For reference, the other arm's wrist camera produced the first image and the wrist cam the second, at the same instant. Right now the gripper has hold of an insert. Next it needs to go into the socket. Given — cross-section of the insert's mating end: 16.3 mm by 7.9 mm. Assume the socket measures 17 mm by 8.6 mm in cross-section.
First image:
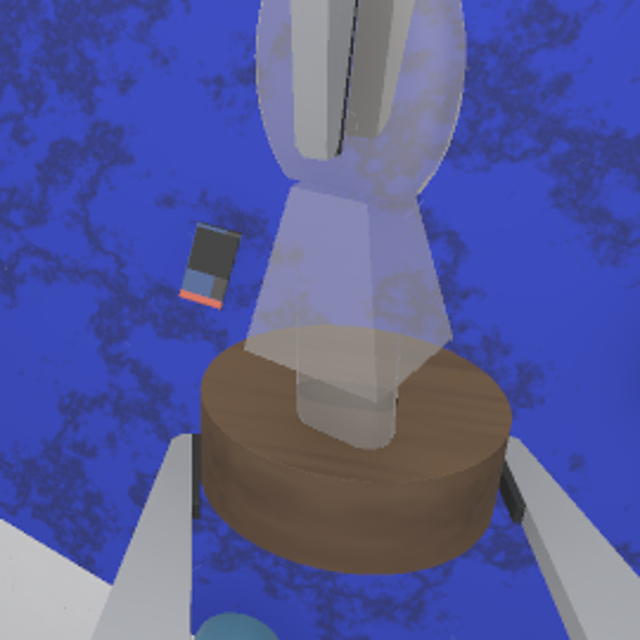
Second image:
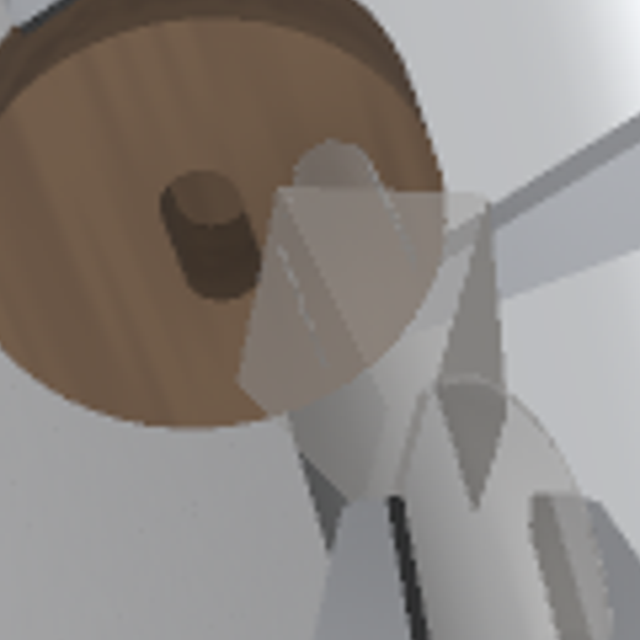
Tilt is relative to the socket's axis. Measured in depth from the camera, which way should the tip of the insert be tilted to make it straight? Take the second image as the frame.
Away from the camera
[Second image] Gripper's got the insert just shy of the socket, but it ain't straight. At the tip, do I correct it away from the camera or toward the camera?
Away
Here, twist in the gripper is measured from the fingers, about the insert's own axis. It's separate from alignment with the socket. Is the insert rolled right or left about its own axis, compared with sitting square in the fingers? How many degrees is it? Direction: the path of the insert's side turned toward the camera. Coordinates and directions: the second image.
right, 10°
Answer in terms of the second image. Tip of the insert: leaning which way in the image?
Left
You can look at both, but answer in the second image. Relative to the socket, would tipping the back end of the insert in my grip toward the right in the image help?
No
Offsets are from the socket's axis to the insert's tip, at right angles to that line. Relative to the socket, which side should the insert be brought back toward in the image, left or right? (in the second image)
Left
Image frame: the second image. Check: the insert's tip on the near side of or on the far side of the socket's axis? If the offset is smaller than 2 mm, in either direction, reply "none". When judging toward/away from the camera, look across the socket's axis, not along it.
near side
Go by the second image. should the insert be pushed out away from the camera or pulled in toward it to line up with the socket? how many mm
pushed out away from the camera, 2 mm
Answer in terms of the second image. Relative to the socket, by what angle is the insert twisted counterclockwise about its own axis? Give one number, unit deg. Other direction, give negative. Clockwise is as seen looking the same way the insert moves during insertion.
-26
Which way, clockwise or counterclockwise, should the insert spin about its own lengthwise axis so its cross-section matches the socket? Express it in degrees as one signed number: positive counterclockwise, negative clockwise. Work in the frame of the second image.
26
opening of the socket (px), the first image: [347, 394]
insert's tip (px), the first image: [344, 424]
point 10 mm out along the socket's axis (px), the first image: [352, 344]
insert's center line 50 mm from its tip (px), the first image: [351, 121]
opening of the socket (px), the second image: [211, 236]
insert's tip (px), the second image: [323, 205]
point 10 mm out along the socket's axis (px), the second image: [218, 289]
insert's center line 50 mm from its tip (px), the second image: [460, 530]
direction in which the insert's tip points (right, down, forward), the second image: [-0.06, -0.56, 0.82]
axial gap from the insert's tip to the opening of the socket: 2 mm
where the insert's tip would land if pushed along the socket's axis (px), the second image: [321, 197]
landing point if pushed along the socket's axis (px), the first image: [343, 433]
